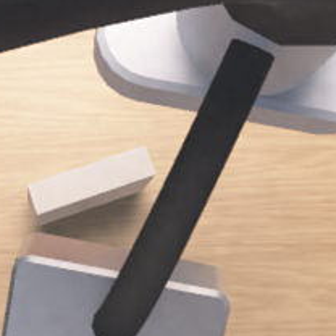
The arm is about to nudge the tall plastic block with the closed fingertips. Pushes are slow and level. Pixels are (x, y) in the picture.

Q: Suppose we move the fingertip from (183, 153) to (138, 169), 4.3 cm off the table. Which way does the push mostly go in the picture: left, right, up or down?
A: left

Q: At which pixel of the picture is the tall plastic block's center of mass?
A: (88, 187)

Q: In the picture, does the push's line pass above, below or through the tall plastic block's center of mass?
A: Through it

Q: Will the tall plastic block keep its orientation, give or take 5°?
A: Yes.
